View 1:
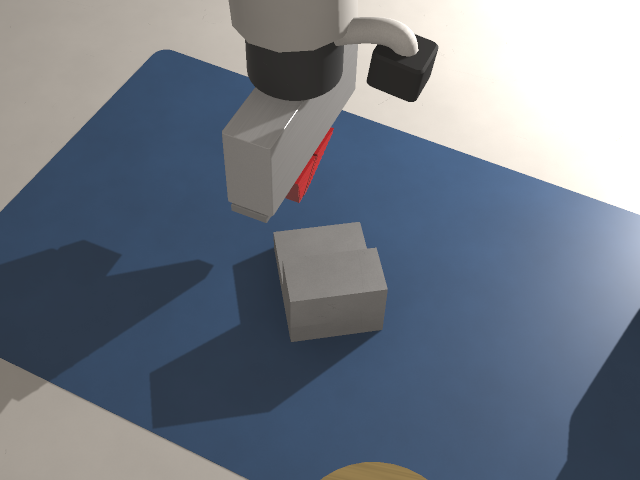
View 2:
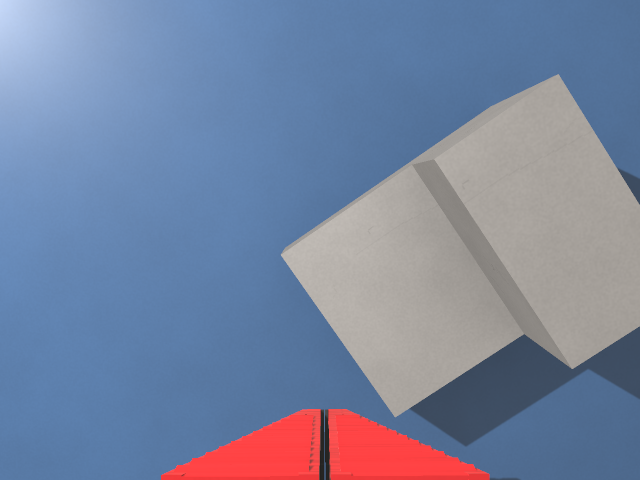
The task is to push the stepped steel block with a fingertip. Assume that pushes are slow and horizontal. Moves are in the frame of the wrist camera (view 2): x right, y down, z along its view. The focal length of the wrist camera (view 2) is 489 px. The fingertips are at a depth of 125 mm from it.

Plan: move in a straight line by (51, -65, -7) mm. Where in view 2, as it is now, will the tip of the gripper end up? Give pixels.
(537, 171)

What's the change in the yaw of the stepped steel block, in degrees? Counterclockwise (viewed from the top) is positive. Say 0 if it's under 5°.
-18
